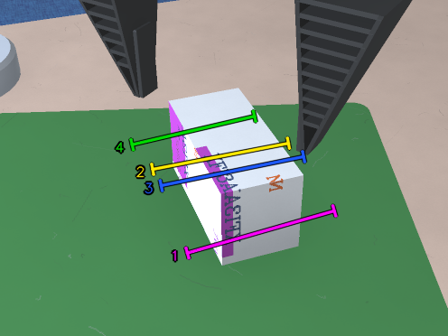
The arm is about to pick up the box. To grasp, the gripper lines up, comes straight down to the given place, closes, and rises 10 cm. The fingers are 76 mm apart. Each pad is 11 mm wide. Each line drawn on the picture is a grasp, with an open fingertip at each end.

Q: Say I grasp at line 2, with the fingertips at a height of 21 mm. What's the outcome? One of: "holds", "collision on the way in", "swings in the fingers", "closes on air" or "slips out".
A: holds
